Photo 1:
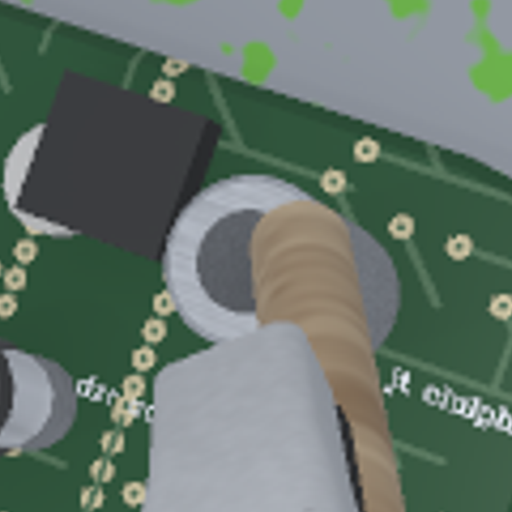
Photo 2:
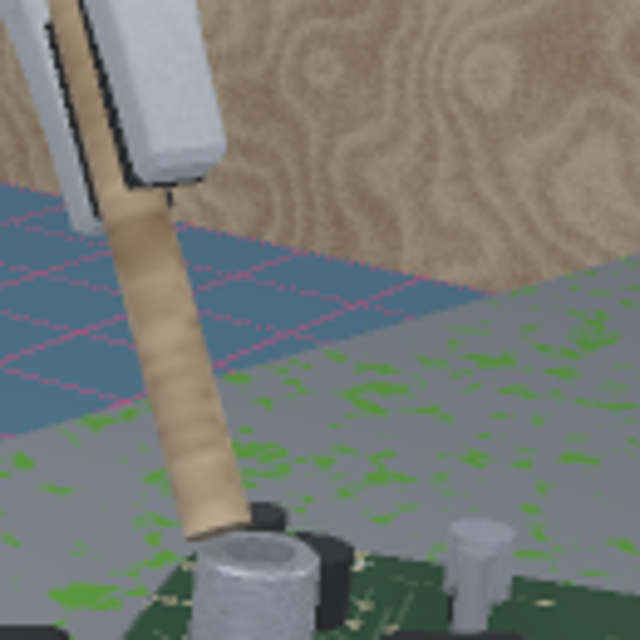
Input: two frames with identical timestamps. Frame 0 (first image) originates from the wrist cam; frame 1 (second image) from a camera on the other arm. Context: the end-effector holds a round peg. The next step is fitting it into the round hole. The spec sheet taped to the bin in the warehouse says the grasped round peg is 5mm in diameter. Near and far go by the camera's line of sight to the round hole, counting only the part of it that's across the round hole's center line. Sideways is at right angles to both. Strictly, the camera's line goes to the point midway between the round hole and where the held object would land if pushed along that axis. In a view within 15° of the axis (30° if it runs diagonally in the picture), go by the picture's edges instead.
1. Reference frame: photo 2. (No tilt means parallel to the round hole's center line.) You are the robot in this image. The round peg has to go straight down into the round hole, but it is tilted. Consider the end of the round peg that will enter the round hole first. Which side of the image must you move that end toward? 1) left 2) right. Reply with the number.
1
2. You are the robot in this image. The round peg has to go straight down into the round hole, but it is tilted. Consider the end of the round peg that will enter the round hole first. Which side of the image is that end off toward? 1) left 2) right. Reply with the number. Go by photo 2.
2
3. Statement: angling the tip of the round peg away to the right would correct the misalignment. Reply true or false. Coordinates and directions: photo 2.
false
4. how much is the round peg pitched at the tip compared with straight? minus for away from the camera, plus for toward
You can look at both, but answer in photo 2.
+29°
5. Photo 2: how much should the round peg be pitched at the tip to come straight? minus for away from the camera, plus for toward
-29°
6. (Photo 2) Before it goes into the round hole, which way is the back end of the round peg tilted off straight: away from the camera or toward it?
The back end is tilted 29° away from the camera.
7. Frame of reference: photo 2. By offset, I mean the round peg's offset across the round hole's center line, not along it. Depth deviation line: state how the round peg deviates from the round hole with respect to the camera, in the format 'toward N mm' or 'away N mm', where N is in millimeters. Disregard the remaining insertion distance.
toward 1 mm
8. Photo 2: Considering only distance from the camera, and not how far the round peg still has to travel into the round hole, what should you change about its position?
Move it farther from the camera
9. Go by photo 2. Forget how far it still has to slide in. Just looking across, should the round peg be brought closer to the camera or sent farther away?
farther away
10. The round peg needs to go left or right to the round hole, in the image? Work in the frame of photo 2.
Right
